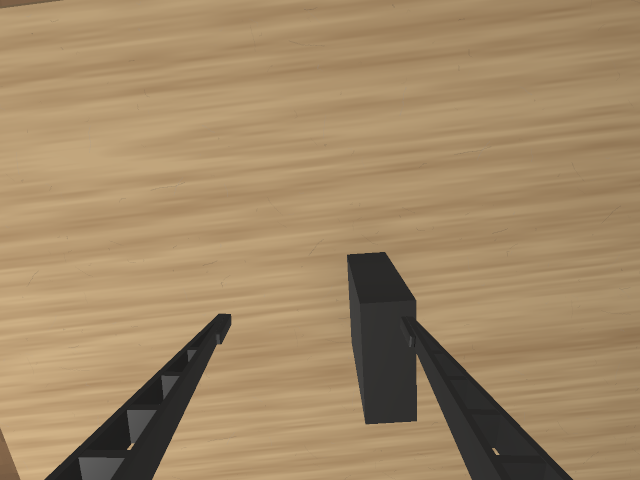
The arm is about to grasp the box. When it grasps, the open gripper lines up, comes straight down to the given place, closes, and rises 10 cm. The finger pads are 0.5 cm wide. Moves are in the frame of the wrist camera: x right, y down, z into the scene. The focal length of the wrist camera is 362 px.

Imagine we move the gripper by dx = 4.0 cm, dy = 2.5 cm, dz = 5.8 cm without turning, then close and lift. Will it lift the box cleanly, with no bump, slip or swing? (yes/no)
yes
